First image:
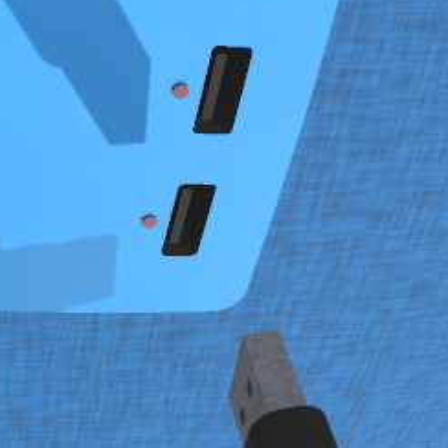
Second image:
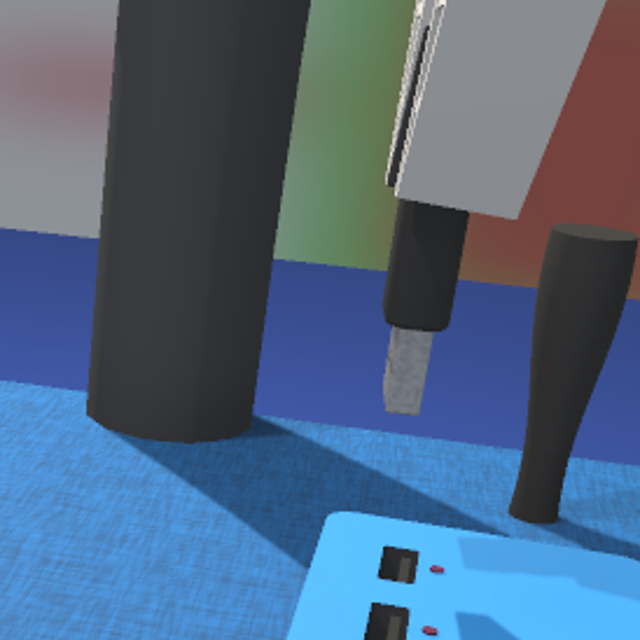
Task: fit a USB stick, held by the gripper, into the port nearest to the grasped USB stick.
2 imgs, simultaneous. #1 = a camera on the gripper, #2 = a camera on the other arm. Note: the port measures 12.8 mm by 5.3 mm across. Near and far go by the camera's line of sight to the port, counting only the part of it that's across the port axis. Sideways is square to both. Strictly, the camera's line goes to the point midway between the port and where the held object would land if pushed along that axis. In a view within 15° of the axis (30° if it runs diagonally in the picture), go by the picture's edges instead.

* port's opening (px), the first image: (188, 221)
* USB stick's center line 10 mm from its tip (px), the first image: (274, 429)
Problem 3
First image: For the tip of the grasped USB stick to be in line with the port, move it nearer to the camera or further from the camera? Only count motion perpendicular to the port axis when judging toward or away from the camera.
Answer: nearer
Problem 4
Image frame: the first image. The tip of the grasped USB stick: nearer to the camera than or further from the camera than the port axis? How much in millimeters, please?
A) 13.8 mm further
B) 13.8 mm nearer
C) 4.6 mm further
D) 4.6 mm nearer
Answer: C
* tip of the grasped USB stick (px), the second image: (400, 402)
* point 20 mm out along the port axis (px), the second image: (422, 433)
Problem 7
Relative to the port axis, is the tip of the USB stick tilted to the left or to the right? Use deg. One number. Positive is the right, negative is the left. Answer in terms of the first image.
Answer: 0
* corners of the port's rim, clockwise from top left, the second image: (384, 545), (419, 551), (414, 585), (376, 578)
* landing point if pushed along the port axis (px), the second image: (374, 551)
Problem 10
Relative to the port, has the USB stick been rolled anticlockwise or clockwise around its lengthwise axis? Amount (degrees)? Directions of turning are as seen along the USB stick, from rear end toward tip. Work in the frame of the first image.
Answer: 7° anticlockwise
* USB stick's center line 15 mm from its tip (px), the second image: (418, 296)
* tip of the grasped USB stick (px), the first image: (252, 364)
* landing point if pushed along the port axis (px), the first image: (209, 238)
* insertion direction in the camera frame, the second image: [-0.06, 0.91, 0.42]
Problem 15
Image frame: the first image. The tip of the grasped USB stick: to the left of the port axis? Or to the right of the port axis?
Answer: right
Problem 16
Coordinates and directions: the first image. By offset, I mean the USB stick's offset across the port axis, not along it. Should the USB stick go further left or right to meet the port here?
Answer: left
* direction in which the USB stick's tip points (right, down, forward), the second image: [-0.06, 0.91, 0.42]
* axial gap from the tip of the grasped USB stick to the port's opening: 23.1 mm
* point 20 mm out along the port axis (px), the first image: (223, 328)
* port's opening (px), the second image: (398, 564)
